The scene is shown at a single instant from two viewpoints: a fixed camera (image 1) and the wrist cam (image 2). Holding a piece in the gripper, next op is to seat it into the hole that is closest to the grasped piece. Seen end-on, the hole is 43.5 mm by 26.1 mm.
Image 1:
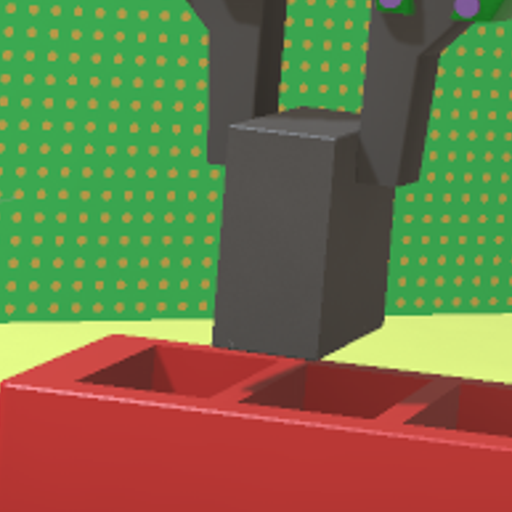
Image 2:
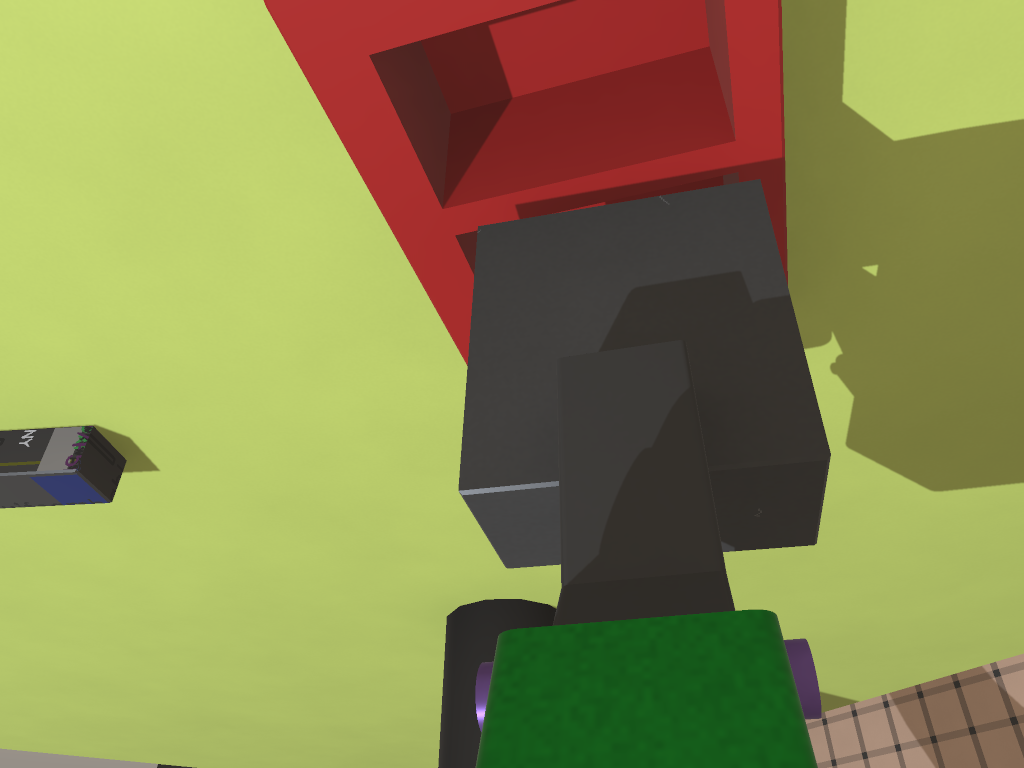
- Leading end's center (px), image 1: [299, 337]
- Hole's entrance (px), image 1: [338, 390]
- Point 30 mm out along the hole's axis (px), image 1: [352, 237]
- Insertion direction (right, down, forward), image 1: [-0.10, 0.99, 0.09]
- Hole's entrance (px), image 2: [607, 264]
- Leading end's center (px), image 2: [623, 256]
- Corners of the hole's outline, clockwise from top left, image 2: [455, 235], [738, 172], [748, 291], [503, 337]
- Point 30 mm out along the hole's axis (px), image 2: [622, 416]
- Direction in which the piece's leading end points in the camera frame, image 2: [0.02, -0.80, 0.60]
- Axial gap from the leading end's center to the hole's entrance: 9 mm
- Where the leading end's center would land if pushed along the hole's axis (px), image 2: [618, 216]
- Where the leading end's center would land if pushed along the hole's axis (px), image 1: [295, 381]
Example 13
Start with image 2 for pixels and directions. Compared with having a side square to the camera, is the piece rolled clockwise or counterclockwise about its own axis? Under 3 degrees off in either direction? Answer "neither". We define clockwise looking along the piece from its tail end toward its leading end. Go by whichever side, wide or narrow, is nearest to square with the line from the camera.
Counterclockwise
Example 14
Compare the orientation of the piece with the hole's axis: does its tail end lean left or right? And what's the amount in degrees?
Left, 1 degree
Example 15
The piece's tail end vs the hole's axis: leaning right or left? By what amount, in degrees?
Left, 1 degree
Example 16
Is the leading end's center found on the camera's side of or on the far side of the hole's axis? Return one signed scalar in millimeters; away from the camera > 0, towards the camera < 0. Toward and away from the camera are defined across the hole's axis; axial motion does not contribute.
-10
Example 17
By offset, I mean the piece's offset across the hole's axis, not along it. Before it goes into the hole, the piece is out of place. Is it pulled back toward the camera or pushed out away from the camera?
Pulled back
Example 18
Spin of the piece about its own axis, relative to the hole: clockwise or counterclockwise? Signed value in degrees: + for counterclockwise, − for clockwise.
-3
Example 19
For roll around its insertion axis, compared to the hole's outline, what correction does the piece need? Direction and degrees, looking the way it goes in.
Counterclockwise 3°
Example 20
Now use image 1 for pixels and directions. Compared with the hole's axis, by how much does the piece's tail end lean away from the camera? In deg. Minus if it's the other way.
-1
